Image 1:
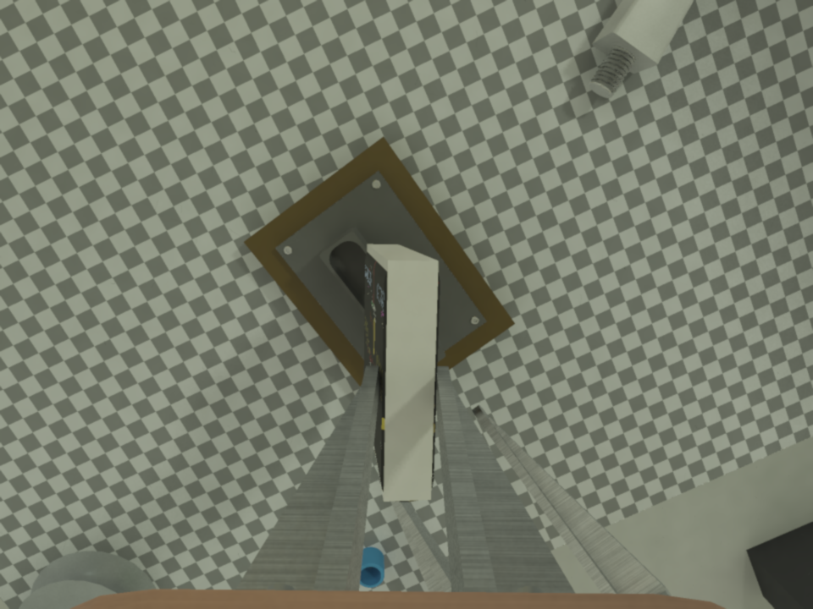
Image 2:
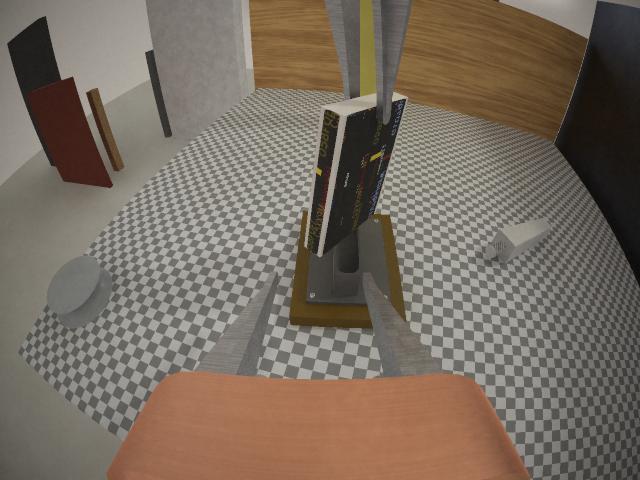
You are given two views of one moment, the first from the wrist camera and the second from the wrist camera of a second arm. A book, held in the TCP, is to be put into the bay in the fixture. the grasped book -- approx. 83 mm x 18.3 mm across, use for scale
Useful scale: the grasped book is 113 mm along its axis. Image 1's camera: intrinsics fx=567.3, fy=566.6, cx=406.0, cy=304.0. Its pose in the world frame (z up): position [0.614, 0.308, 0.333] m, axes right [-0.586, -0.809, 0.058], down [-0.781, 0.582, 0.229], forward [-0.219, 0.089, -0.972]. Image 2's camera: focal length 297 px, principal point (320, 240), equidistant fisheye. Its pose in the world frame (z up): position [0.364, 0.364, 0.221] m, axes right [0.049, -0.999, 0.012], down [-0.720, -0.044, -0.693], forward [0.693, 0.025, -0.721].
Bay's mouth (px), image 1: (384, 307)
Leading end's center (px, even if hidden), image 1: (381, 323)
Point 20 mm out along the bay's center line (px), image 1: (385, 316)
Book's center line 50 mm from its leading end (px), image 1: (391, 344)
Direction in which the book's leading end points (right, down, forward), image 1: [-0.13, -0.15, 0.98]
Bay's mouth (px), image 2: (347, 236)
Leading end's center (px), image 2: (343, 227)
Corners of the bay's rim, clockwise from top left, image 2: (337, 206), (355, 206), (359, 273), (336, 272)
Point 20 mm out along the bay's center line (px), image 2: (349, 219)
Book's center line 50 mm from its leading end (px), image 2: (354, 179)
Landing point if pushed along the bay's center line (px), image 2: (342, 238)
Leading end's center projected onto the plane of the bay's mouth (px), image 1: (381, 317)

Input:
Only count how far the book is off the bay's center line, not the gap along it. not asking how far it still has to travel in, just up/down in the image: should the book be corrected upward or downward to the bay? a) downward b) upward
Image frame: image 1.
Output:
b

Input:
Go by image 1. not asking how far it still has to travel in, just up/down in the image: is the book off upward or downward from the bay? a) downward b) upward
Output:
a

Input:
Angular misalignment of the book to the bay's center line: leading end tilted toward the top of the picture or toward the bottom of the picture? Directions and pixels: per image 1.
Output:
Down

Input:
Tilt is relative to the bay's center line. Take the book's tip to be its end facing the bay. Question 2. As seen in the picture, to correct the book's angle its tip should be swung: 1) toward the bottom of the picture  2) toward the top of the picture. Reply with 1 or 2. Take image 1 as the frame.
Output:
2

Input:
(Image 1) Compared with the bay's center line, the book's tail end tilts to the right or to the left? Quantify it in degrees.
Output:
Right, 4.0°

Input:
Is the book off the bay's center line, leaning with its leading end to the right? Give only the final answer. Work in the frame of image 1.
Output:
No

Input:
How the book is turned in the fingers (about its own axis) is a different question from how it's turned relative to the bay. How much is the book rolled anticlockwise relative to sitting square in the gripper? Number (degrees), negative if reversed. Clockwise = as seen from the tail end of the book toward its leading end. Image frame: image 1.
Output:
-0.8

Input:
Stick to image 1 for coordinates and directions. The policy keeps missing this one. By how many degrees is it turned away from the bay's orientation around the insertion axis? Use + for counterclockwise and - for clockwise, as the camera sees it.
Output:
-37.6°
